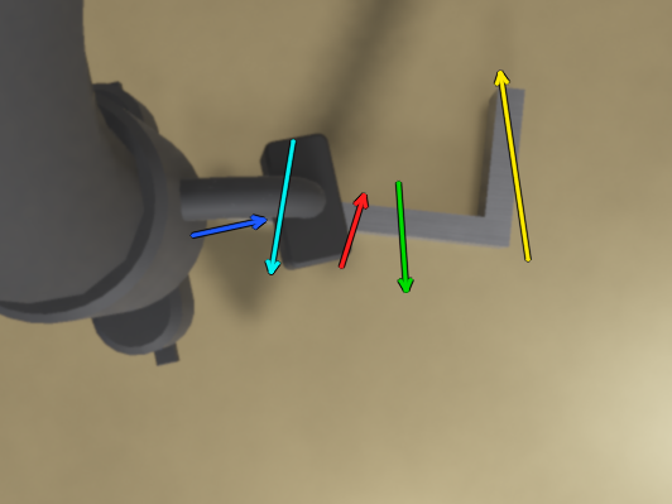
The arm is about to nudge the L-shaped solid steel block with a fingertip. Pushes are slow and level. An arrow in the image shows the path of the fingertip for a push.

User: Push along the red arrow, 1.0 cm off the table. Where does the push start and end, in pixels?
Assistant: From [341, 266] to [363, 195]

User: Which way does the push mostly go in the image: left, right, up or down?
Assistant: up

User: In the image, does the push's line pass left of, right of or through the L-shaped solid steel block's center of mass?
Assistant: Left of it

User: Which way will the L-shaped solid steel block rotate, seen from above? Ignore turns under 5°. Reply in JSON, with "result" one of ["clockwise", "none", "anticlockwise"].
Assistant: {"result": "clockwise"}
